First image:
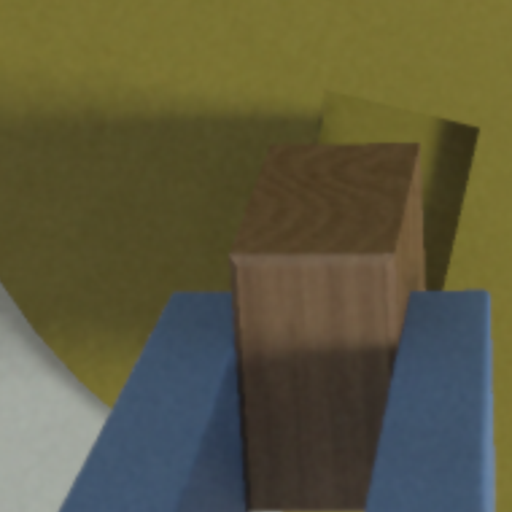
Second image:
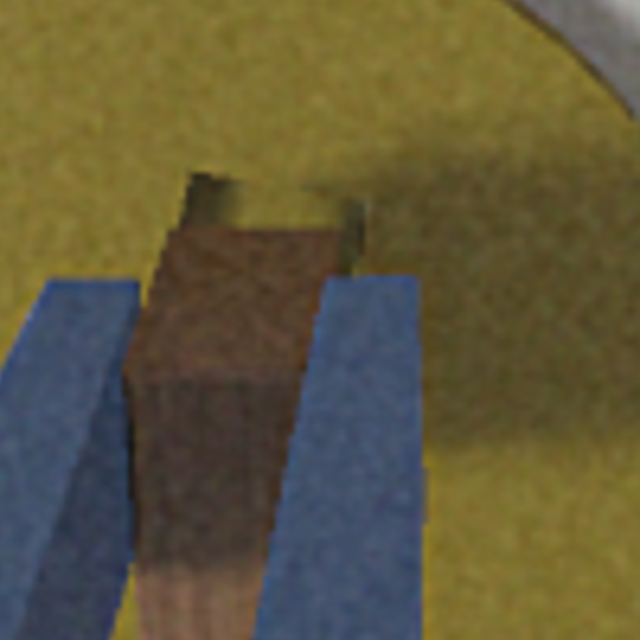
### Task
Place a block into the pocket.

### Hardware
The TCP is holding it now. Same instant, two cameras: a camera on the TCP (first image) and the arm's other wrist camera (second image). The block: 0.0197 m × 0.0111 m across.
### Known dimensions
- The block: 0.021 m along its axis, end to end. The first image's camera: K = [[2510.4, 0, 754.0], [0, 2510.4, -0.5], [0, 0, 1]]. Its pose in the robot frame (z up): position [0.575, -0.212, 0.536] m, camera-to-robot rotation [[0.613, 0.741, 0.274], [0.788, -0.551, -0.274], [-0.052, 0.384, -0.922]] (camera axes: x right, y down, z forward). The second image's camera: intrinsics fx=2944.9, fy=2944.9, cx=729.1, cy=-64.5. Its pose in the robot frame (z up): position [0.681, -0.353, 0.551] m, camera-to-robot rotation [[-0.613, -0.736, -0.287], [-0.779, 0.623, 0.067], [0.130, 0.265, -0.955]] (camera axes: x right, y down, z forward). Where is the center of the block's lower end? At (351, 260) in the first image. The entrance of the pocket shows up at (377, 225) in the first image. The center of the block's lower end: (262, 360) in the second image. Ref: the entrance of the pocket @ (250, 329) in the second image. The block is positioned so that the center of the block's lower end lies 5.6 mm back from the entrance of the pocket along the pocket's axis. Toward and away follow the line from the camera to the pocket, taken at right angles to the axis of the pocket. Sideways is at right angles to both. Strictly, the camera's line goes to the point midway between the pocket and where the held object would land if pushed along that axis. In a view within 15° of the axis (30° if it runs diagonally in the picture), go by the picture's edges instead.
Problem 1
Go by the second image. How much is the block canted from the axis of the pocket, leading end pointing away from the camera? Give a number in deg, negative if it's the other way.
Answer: -4.1
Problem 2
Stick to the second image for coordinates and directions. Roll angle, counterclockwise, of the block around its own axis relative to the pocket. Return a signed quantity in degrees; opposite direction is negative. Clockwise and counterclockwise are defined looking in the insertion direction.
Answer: +13.3
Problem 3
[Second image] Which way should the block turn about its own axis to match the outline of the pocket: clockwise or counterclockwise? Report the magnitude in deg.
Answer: clockwise, 13.3°
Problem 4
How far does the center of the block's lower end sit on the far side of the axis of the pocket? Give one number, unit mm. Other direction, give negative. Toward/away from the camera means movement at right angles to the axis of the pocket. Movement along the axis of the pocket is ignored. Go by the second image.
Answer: -0.2
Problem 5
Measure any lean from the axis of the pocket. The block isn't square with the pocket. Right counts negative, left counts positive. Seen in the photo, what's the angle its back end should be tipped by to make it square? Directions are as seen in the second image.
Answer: -4.8°
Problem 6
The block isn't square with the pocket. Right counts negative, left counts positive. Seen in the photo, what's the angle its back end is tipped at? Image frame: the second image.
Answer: 4.8°
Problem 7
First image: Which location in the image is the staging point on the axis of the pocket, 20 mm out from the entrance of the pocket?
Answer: (323, 357)
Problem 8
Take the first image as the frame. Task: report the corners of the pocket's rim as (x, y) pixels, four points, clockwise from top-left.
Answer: (324, 89), (480, 127), (428, 355), (278, 319)
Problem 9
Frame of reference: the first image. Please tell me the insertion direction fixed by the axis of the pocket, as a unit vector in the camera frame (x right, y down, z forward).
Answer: [0.05, -0.38, 0.92]
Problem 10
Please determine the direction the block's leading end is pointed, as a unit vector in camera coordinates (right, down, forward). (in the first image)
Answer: [-0.04, -0.33, 0.94]
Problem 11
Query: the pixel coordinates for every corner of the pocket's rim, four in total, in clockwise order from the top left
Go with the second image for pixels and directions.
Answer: (190, 170), (371, 203), (309, 483), (131, 454)
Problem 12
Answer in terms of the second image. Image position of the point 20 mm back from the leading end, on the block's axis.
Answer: (225, 516)
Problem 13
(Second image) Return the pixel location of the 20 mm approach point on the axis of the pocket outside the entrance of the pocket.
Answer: (242, 458)
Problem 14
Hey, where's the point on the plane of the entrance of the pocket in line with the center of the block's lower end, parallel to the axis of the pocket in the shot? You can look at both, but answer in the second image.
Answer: (264, 327)
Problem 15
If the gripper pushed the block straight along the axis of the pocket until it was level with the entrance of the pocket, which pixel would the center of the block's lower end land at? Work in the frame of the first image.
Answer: (366, 226)
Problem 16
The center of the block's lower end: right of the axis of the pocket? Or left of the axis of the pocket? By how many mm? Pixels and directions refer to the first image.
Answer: left, 0.8 mm
